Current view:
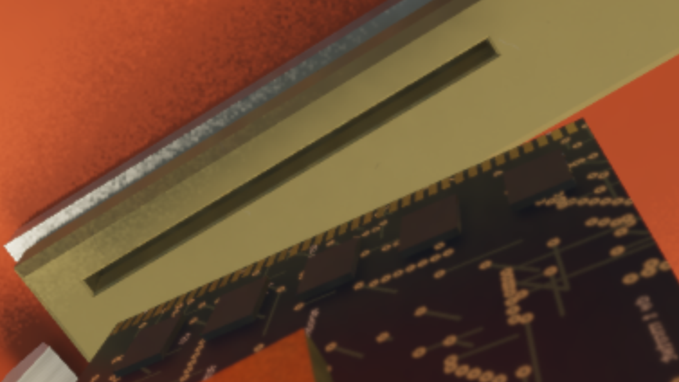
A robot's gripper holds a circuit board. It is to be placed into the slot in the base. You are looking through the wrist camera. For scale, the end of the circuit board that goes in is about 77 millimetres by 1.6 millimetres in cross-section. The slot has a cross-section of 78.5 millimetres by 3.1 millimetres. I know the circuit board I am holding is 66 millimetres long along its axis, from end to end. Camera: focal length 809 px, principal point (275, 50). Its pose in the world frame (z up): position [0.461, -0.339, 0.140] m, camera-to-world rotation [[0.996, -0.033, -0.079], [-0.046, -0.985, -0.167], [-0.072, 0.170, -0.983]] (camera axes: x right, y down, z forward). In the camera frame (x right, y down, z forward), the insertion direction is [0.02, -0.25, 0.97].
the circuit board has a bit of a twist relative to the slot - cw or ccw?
cw
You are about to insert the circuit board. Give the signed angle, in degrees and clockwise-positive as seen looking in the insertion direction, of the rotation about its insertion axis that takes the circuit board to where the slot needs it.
-3°
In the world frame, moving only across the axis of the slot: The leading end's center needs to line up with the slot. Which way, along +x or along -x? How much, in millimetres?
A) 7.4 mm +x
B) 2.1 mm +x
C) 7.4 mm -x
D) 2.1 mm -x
C
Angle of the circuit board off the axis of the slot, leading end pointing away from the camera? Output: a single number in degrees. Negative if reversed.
+3
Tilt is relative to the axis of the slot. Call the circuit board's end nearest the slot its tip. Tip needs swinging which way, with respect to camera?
Toward the camera.
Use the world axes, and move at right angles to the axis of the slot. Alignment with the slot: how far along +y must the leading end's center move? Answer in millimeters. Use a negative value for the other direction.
+3.2
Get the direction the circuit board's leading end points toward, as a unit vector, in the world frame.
[0.12, 0.04, -0.99]
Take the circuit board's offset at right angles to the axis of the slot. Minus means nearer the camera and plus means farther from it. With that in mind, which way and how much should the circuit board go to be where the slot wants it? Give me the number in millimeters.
-3.2 mm
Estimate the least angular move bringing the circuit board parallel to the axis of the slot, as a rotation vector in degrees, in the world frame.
[3, 10, 1]
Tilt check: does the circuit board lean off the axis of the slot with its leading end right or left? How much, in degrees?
right, 10 degrees
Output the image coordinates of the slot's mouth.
(281, 172)
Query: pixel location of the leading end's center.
(332, 233)
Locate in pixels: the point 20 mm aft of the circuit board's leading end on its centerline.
(311, 303)
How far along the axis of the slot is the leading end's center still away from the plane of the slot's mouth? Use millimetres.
15.3 mm
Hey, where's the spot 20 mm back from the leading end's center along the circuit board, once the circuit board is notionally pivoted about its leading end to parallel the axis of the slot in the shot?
(340, 311)
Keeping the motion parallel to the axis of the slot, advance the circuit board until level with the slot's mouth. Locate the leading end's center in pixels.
(327, 189)
